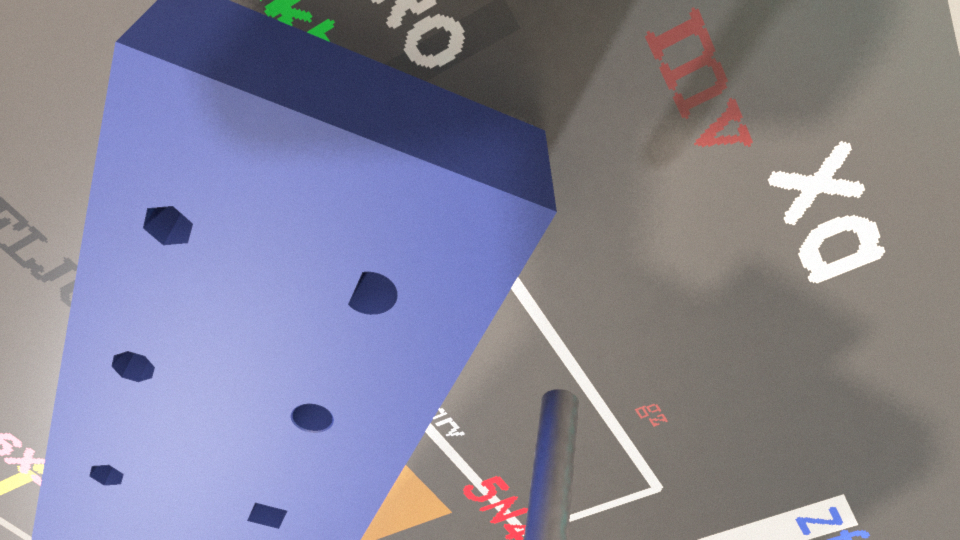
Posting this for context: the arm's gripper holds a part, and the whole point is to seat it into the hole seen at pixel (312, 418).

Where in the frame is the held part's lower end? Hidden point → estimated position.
(560, 398)

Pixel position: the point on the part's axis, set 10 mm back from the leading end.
(553, 462)

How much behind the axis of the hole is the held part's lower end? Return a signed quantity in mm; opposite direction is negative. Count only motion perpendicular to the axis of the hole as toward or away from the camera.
-9

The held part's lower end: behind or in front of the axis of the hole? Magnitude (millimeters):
9 mm in front

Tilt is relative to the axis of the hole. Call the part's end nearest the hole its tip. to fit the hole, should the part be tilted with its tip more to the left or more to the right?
left

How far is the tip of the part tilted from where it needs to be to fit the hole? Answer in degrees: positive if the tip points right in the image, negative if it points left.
+9°

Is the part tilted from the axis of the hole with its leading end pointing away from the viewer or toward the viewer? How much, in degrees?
5° toward

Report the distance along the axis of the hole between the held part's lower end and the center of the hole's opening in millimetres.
3 mm

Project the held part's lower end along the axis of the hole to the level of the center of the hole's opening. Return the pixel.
(558, 384)

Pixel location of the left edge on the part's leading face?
(545, 396)

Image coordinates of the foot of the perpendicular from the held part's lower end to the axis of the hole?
(308, 433)

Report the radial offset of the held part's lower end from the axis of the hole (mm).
35
